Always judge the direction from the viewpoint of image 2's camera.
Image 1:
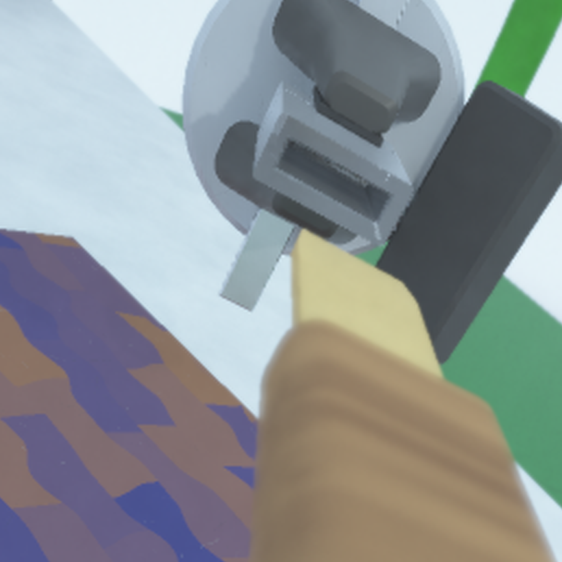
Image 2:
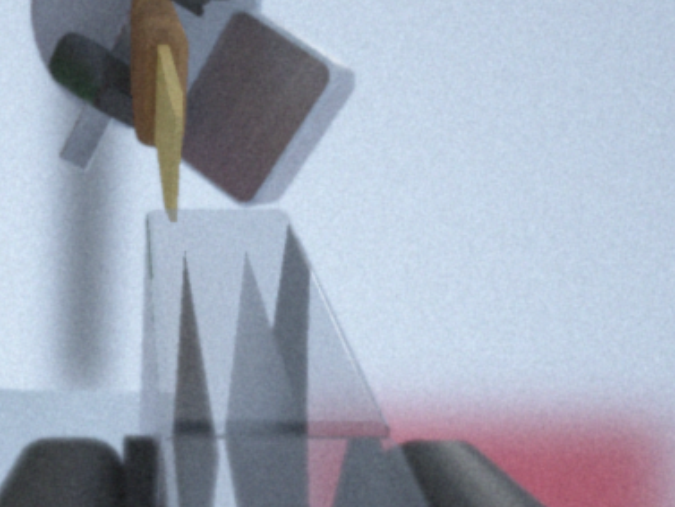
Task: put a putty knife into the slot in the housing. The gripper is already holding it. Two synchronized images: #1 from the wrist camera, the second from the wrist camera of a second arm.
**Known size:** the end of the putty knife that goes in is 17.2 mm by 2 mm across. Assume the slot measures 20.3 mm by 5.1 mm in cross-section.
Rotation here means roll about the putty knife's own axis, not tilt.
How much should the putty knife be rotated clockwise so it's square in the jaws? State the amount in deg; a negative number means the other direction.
28
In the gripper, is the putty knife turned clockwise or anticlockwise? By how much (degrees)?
anticlockwise, 28 degrees
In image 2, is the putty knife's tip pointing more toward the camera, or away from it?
toward
